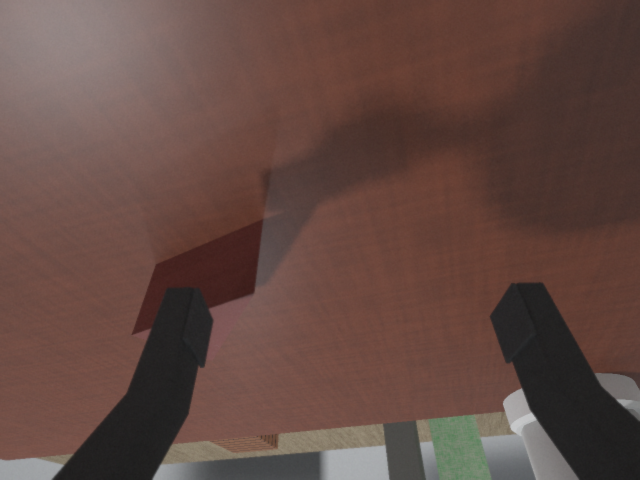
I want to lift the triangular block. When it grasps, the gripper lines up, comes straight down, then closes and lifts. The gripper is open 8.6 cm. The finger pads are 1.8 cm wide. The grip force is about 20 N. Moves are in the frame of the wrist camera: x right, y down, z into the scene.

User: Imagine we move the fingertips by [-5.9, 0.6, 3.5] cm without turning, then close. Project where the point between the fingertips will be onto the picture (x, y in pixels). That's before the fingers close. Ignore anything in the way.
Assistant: [192, 303]

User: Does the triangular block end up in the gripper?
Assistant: Yes.
